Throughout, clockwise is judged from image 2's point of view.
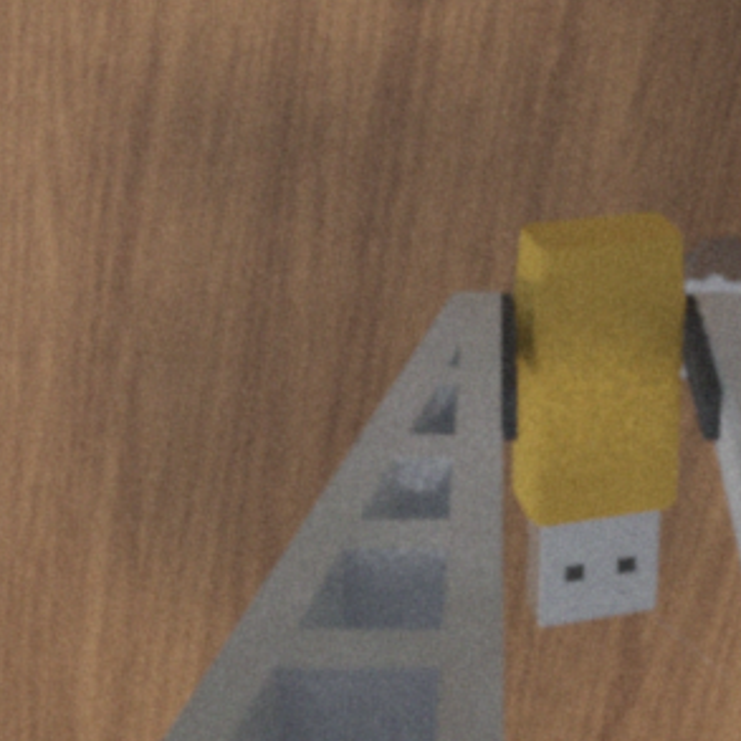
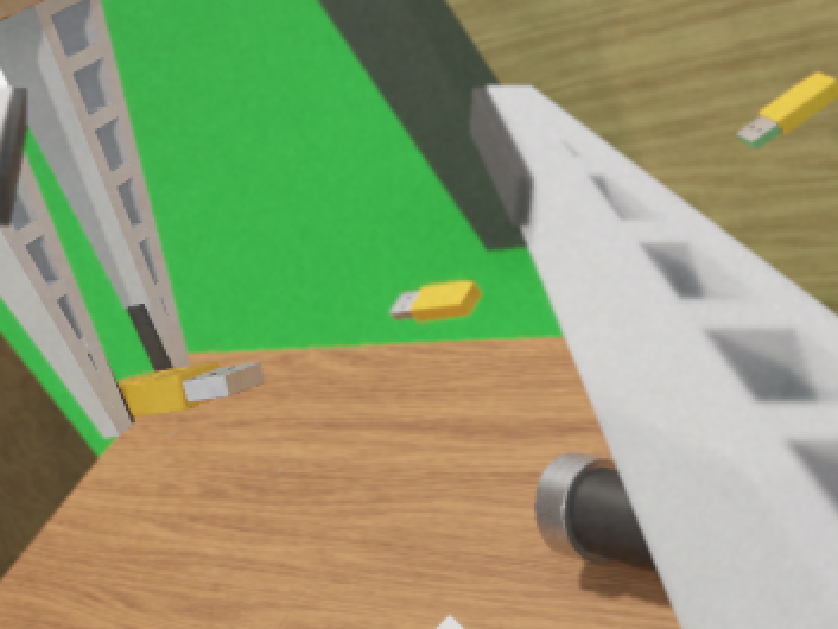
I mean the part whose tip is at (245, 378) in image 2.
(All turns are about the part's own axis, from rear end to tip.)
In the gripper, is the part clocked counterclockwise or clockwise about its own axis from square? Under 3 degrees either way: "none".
clockwise
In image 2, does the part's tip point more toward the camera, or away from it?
toward
